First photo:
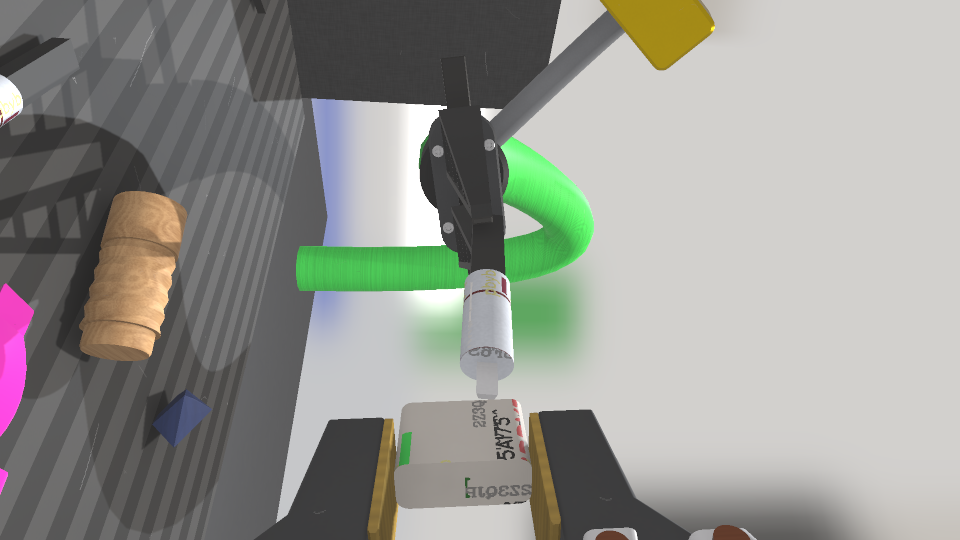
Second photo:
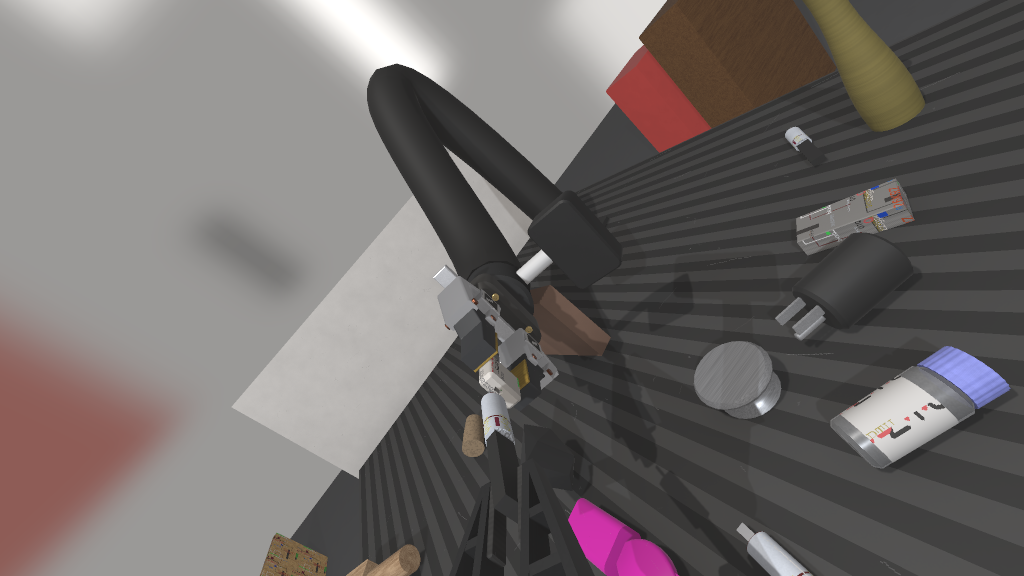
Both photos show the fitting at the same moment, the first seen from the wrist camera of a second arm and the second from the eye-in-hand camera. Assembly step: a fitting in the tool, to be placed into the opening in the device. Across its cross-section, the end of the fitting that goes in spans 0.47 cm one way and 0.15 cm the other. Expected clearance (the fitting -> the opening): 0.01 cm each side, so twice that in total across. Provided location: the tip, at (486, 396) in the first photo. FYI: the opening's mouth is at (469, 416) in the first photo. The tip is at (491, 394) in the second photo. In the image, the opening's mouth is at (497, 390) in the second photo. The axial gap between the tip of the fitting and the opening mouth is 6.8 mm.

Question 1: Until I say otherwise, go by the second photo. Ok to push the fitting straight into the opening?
Not yet. Tilt the fitting's rear end 4.1° left and 8.6° to the far side, pivoting on its tip. Roll it 5.9° clockwise, as seen from its rear end. Move the fitting 2.9 mm right and 2.5 mm to the far side. Then slide it straight in.
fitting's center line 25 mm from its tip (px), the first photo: (487, 323)
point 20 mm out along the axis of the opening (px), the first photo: (467, 361)
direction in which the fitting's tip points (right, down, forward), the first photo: [-0.01, 0.54, -0.84]
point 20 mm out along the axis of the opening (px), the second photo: (498, 415)
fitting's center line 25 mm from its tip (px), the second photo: (496, 419)
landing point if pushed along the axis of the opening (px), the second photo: (491, 386)
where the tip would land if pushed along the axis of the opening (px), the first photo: (488, 417)
